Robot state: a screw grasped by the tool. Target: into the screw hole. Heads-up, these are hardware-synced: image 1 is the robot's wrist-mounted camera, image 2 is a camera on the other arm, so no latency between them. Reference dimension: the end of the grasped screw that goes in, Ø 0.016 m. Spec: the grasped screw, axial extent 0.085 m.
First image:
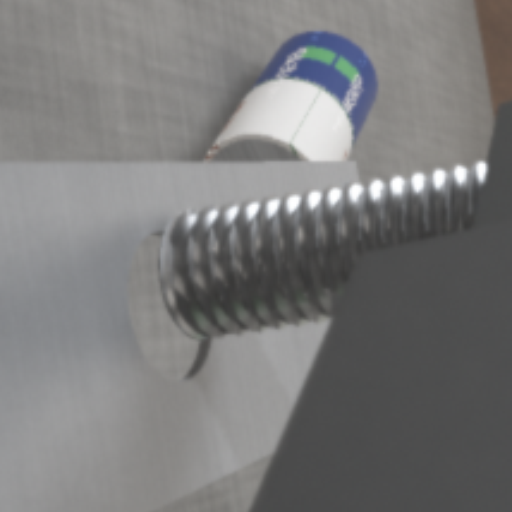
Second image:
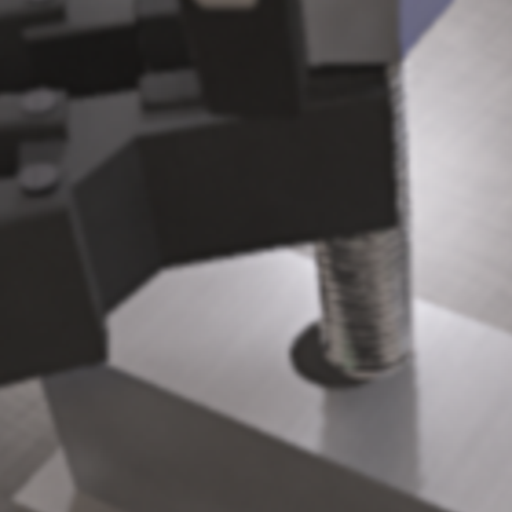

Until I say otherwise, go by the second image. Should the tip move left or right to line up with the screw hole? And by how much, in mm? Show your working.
Tip at (369, 344), screw hole at (340, 351)
Gap along the axis ≈ 0.6 mm
Pushed straight in, it lands at (369, 347)
Its miss has a component of 29.3 px right
Scale that way ≈ 5.87 px/mm
Offset = 29.3 / 5.87 = 5.0 mm
Final answer: Left, 5.0 mm

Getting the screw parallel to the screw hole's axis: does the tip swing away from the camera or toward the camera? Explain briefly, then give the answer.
If it were straight, the screw would be seen about 44° from end-on
It's seen about 40° from end-on
Its back end leans 44 - 40 = 4° toward the camera, so its tip points away from the camera
Final answer: Toward

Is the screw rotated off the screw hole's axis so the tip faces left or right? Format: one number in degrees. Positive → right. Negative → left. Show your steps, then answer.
Tip at (369, 344)
50 mm back along its center line: (354, 121)
If it were straight, that would be at (351, 108)
The difference has a component of 2.1 px right
At about 6.92 px/mm, that's 2.1 / 6.92 = 0.3 mm
Its back end leans asin(0.3 / 50) = 0° that way
Final answer: 0
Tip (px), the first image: (190, 275)
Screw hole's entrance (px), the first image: (172, 305)
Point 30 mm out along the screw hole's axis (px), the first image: (413, 255)
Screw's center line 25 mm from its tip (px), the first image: (389, 244)
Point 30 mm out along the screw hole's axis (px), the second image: (327, 219)
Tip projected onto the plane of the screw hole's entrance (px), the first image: (185, 276)

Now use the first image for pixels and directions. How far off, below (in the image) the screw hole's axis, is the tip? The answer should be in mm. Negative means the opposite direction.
-3.1

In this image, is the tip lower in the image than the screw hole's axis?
No

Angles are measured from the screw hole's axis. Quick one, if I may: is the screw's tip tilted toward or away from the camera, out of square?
Toward

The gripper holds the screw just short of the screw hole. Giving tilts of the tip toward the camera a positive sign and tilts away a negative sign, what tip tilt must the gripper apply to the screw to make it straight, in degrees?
-2°
